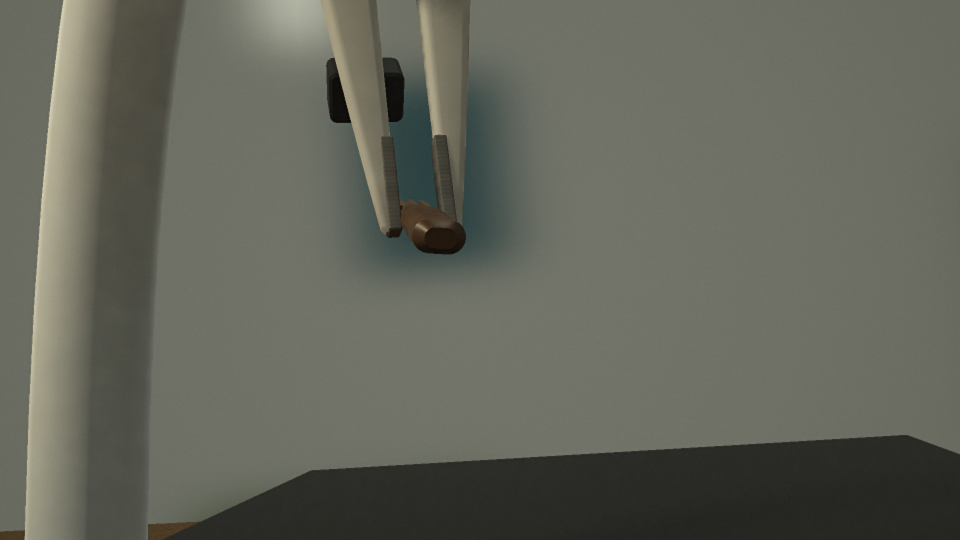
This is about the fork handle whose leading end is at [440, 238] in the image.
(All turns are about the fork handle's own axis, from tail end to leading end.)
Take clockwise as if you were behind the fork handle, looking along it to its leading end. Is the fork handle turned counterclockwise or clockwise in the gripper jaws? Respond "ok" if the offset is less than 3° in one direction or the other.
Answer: Counterclockwise
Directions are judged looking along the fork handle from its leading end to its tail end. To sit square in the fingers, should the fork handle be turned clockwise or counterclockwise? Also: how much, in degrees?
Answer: Counterclockwise, 6°
